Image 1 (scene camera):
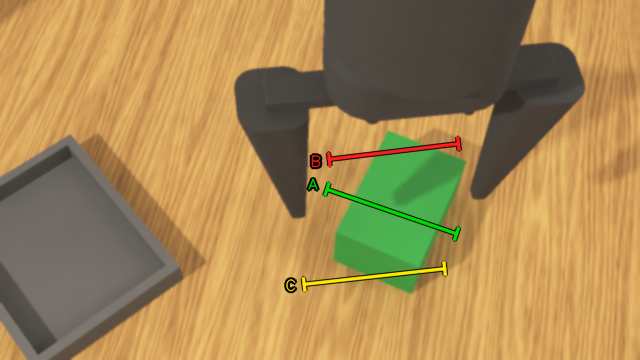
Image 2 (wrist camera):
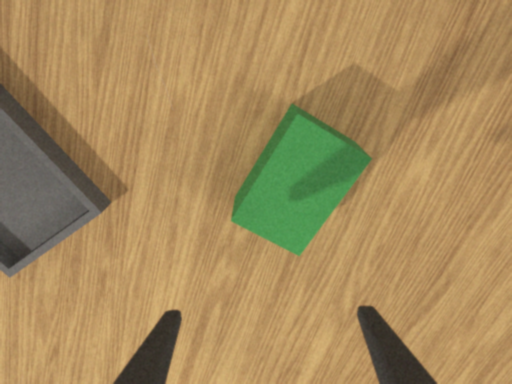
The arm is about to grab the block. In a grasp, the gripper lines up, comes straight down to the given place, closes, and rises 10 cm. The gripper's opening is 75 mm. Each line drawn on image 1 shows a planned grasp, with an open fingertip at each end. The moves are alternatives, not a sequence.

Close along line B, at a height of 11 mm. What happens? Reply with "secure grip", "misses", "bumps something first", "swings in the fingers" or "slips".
slips

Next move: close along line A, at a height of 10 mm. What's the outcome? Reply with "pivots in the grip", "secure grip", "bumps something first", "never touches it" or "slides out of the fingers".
secure grip
